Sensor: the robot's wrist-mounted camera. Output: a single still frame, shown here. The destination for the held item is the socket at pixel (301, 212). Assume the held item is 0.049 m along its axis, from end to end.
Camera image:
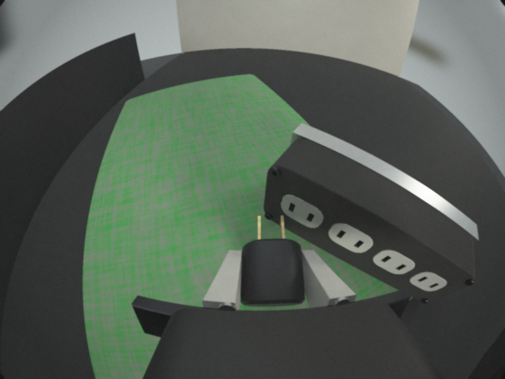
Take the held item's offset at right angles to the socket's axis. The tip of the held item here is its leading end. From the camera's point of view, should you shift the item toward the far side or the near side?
The near side

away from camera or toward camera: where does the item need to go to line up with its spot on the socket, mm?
toward camera, 2.5 mm

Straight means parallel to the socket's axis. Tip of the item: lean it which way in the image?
Right

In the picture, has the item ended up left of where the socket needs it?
Yes

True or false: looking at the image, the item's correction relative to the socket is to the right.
True
